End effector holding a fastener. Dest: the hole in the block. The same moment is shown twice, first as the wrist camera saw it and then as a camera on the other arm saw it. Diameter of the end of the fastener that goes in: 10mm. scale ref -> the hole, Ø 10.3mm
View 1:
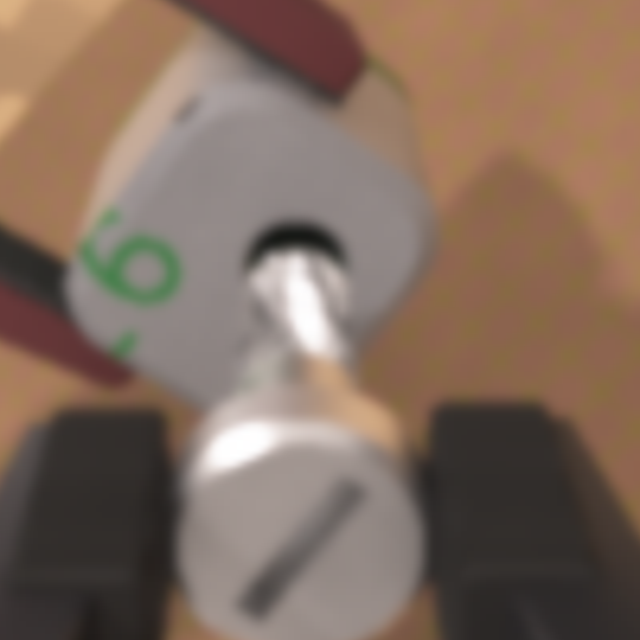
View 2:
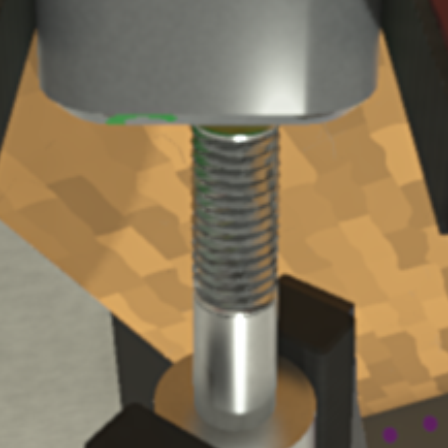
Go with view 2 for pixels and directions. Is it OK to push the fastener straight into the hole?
Yes. It's lined up and straight, so push it straight in.
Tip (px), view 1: (296, 297)
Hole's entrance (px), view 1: (296, 268)
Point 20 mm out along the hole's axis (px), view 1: (296, 356)
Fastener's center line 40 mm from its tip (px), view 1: (300, 519)
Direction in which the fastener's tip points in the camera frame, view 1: [0.02, -0.37, 0.93]
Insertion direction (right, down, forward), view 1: [0.02, -0.37, 0.93]
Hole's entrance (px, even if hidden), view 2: (236, 53)
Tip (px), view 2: (235, 113)
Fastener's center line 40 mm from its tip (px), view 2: (234, 418)
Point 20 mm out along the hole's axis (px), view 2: (234, 218)
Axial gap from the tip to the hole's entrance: 0.007 m
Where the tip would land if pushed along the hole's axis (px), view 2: (236, 53)
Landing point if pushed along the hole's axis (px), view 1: (296, 268)
